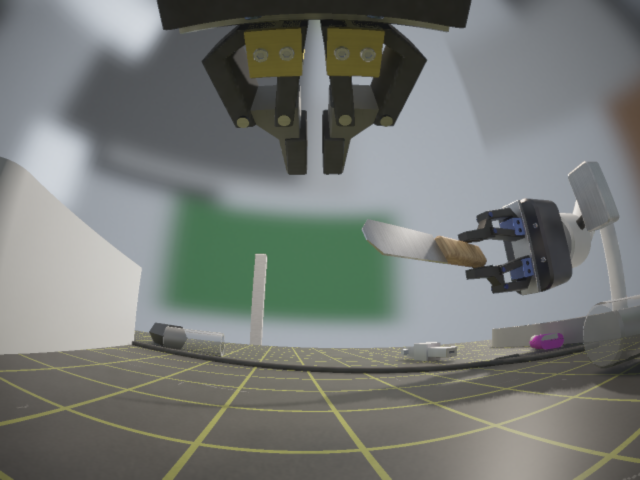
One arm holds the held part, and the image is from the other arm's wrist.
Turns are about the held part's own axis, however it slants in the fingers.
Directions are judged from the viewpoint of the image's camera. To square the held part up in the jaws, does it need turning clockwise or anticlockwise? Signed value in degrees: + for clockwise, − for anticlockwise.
25
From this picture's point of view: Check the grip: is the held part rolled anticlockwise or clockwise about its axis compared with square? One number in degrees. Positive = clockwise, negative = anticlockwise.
-25
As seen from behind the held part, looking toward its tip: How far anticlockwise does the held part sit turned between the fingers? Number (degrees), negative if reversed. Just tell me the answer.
-25
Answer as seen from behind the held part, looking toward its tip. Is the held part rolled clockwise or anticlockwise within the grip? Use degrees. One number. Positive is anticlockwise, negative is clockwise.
-25
